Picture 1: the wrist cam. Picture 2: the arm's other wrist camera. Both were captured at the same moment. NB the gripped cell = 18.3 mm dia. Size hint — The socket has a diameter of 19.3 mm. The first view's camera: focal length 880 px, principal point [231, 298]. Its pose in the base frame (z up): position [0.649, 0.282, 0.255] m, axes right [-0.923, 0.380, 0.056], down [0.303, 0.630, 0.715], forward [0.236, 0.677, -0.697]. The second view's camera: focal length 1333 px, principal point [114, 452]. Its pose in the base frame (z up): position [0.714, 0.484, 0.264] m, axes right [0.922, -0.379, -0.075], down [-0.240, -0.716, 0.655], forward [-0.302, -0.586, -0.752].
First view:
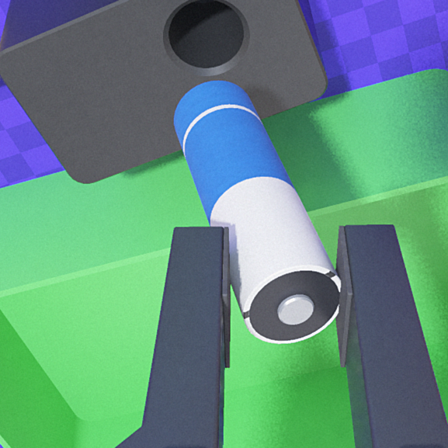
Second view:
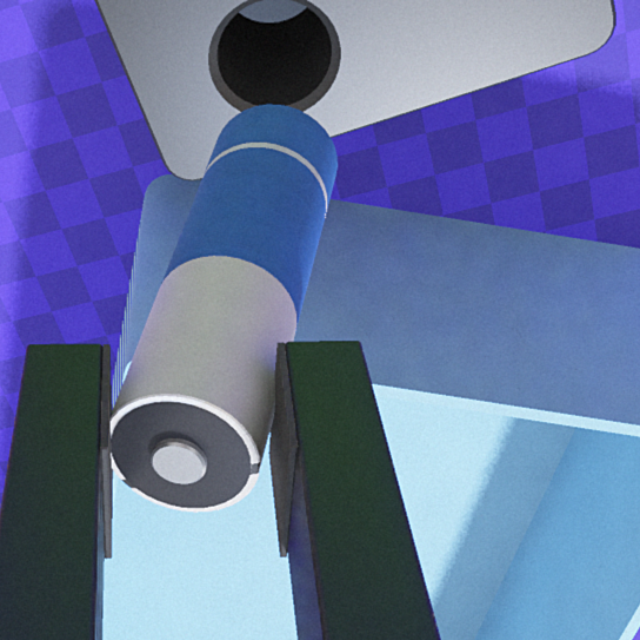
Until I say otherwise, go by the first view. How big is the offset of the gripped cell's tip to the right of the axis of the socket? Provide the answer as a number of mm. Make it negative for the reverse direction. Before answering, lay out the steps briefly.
Tip at [213, 116], socket at [206, 37]
Gap along the axis ≈ 34.8 mm
Pushed straight in, it lands at [207, 38]
Its miss has a component of 1.1 px to the right
Scale that way ≈ 3.93 px/mm
Offset = 1.1 / 3.93 = 0.3 mm
=> 0.3
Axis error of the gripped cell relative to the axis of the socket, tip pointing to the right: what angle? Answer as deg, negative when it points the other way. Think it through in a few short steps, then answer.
Tip at [213, 116]
50 mm back along its center line: [271, 253]
If it were straight, that would be at [224, 268]
The difference has a component of 48.3 px to the right
At about 5.35 px/mm, that's 48.3 / 5.35 = 9.0 mm
Its back end leans asin(9.0 / 50) = 10° that way, so its tip points to the left
=> -10
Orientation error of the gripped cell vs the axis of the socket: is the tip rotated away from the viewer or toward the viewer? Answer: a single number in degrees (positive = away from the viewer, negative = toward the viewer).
3
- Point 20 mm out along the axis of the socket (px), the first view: [209, 80]
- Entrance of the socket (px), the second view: [274, 58]
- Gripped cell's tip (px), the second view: [275, 159]
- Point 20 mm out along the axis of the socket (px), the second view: [276, 114]
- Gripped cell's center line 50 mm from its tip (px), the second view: [206, 373]
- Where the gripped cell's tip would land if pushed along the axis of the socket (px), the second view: [272, 57]
